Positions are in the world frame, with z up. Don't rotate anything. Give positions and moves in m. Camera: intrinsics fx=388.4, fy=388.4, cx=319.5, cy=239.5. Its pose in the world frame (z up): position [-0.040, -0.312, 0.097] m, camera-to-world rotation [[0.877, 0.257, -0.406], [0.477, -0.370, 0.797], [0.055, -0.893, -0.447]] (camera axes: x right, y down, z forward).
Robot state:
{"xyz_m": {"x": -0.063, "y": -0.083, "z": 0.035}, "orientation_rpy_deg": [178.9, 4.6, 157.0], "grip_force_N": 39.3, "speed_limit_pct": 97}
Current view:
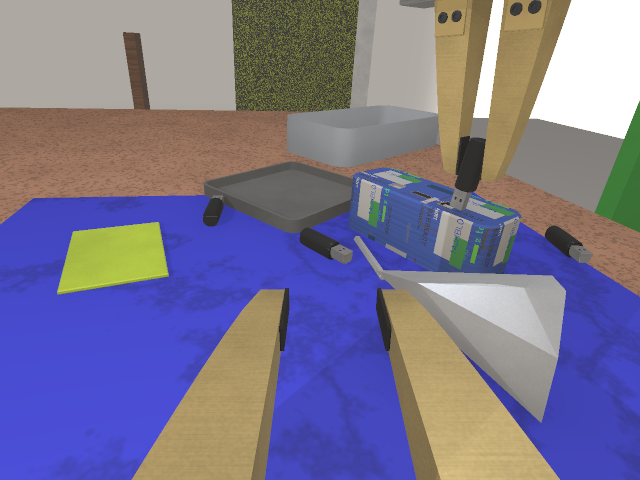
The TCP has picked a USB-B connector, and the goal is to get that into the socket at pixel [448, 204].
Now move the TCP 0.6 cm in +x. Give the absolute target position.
{"x": -0.057, "y": -0.083, "z": 0.035}
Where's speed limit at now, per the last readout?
97%
